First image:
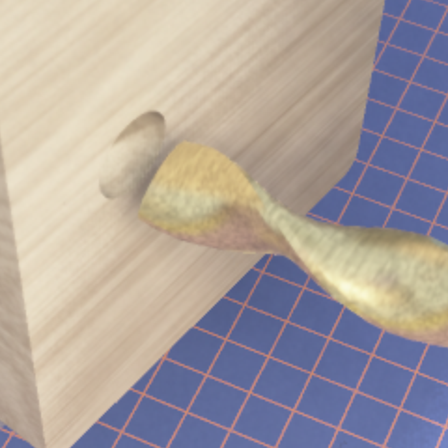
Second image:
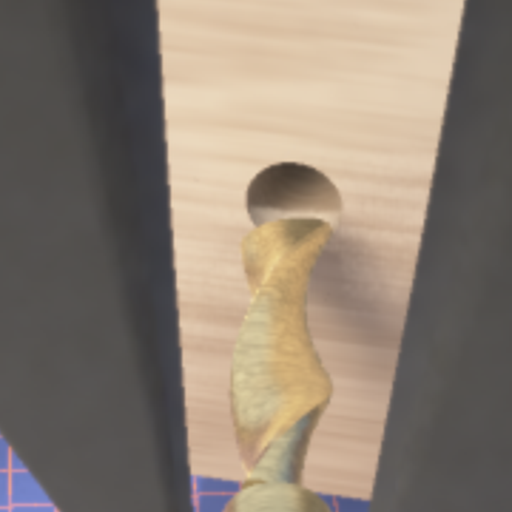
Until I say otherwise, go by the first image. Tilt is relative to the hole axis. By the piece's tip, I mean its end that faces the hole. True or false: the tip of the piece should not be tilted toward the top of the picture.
False
